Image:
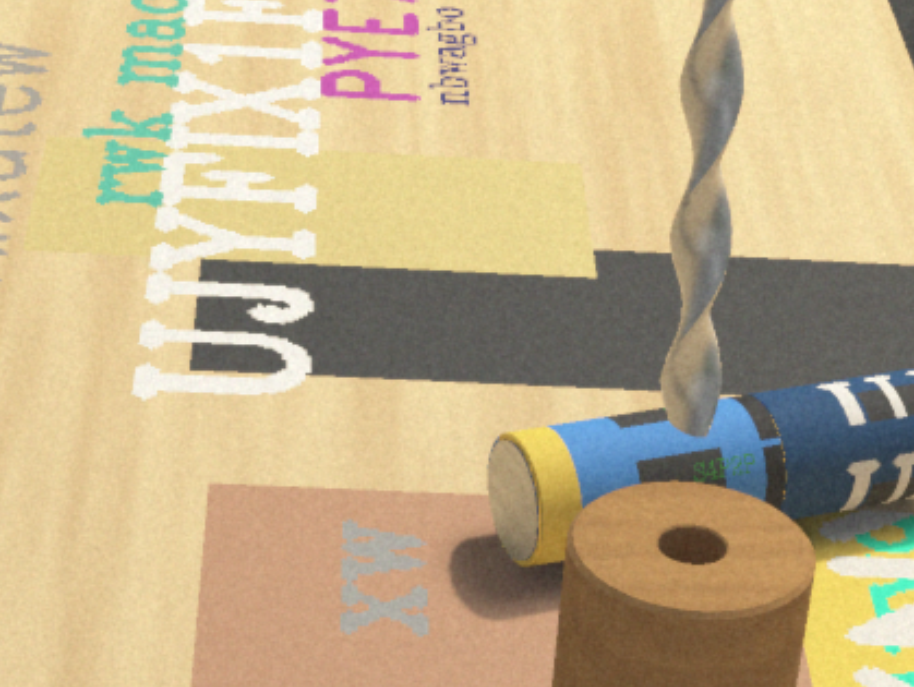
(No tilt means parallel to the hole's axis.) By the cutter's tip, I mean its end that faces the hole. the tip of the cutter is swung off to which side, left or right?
right
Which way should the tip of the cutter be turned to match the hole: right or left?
Left
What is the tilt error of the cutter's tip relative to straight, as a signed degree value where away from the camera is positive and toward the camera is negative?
-5°
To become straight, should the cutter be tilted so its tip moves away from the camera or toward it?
It should be tilted so its tip moves away from the camera.
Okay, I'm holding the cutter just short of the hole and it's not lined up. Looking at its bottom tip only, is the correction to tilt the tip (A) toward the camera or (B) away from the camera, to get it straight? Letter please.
B
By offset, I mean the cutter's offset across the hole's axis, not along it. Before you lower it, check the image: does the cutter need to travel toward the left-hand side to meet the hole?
No
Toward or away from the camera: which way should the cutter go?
Away from the camera
